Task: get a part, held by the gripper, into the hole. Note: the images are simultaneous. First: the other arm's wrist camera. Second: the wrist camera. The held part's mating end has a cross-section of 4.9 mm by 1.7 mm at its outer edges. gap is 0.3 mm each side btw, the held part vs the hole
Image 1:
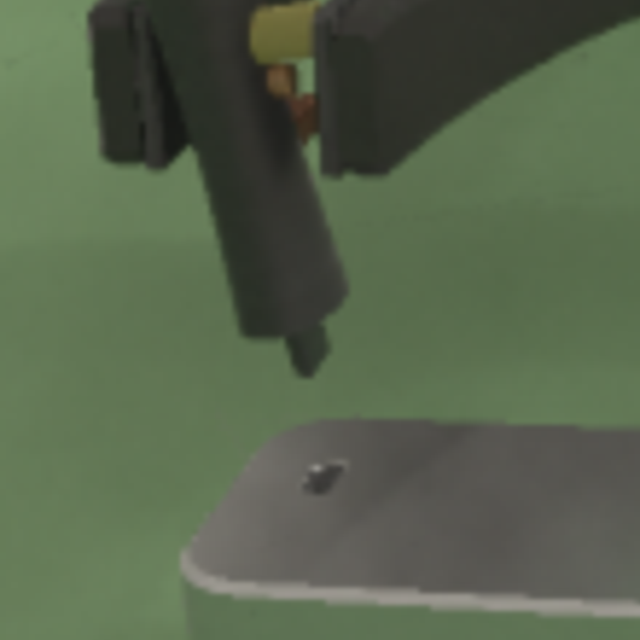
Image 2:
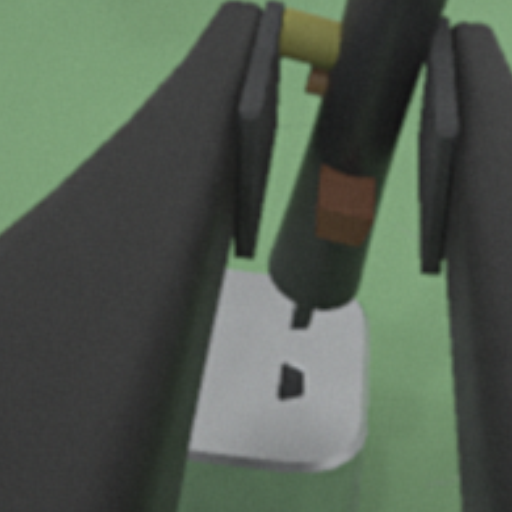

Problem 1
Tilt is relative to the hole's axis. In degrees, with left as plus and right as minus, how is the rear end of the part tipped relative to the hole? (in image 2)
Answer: -9°
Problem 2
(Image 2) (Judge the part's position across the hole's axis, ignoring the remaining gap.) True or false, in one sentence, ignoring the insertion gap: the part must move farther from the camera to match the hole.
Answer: True, it must move farther from the camera.
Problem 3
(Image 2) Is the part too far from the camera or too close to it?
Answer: Too close to the camera, by 1 mm.
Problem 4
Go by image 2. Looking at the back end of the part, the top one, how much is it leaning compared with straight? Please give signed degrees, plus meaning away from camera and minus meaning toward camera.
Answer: +3°
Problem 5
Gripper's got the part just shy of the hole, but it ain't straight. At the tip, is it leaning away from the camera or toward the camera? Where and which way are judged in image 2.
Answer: Toward
